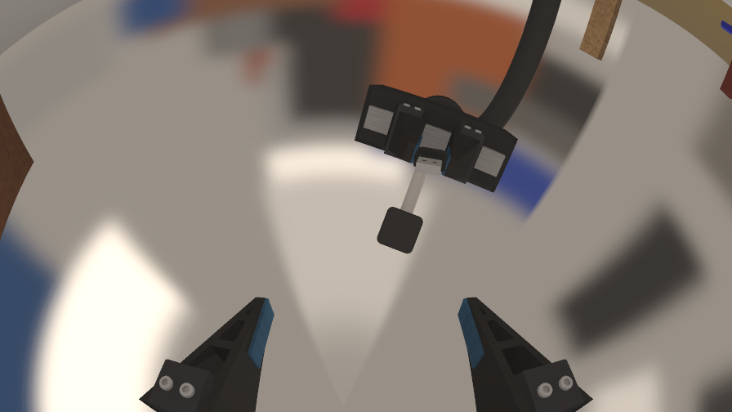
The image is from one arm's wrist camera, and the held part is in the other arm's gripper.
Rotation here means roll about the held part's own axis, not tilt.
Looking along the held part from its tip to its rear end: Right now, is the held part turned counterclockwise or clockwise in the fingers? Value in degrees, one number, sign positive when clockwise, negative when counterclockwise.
-11

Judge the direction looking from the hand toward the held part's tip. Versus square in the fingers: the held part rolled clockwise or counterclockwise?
clockwise

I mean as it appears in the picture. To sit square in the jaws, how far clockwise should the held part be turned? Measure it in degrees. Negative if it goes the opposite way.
+11

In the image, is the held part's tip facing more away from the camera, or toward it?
toward

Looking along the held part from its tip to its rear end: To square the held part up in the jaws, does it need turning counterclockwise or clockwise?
clockwise
